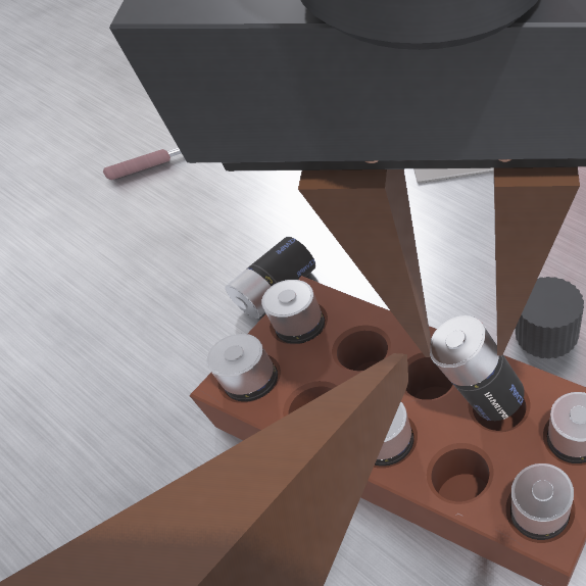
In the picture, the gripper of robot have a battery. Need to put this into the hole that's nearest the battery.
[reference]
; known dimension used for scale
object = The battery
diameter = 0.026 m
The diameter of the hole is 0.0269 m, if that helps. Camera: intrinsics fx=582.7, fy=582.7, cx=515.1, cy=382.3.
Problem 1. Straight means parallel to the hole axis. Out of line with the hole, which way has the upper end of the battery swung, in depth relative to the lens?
Toward the lens

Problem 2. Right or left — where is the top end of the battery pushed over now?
It is pushed over to the left.
